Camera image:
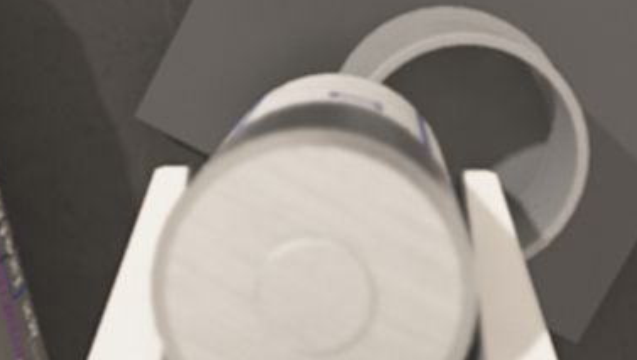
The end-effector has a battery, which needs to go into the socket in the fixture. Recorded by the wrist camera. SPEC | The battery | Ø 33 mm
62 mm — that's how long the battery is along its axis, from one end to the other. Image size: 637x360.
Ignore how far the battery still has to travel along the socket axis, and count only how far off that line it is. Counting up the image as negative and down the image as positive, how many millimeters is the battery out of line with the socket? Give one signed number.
+4.1 mm
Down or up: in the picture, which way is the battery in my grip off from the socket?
down
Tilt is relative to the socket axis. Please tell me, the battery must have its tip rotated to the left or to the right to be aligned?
To the left.
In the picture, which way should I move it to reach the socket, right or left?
right
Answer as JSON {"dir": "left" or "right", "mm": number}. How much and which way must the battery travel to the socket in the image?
{"dir": "right", "mm": 19.5}
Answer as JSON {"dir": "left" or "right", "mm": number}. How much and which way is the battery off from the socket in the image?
{"dir": "left", "mm": 19.5}
